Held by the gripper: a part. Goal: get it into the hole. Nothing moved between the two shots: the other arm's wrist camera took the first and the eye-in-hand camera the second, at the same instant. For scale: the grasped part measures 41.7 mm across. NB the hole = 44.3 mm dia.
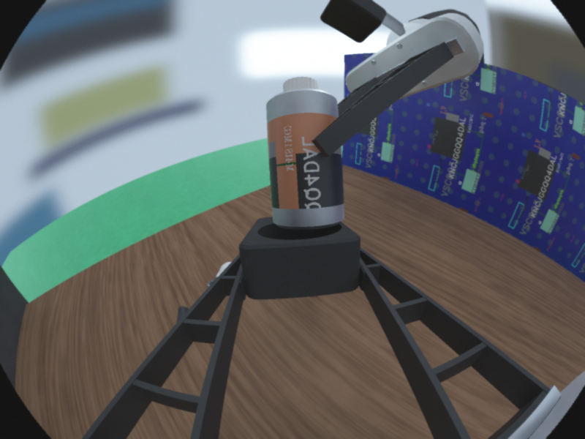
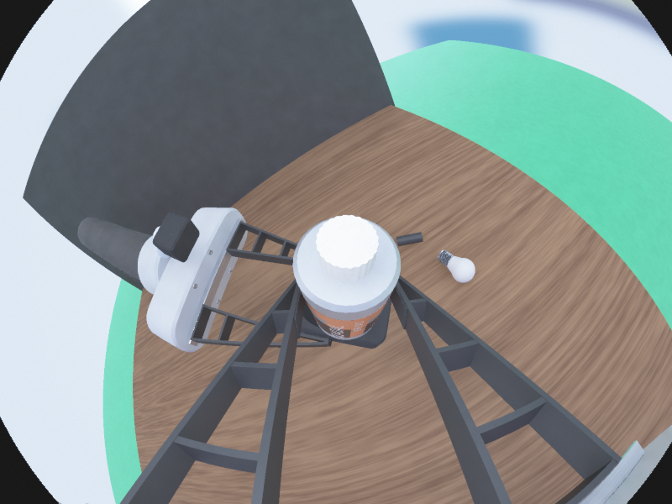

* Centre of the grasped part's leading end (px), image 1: (308, 222)
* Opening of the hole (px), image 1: (299, 227)
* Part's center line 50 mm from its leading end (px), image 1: (303, 136)
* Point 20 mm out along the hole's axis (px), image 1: (297, 189)
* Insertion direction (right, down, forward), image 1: [0.06, 0.98, 0.17]
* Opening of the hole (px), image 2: (329, 296)
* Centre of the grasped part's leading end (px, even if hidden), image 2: (345, 308)
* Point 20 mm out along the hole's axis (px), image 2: (327, 285)
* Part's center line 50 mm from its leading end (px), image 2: (346, 279)
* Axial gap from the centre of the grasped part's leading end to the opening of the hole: 0.0002 m
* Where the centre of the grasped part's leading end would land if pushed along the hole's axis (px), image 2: (345, 308)
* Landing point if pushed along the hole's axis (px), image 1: (308, 222)

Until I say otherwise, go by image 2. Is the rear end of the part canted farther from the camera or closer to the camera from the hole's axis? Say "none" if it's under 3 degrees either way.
none

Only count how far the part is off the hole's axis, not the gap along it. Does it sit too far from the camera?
No.

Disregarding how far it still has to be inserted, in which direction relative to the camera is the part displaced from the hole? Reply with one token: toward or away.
toward

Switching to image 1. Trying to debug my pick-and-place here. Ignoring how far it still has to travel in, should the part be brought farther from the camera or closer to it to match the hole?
Closer

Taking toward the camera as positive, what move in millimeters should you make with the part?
12.8 mm

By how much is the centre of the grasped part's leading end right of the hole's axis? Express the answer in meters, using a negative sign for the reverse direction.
0.0053

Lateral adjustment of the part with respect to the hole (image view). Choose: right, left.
Left
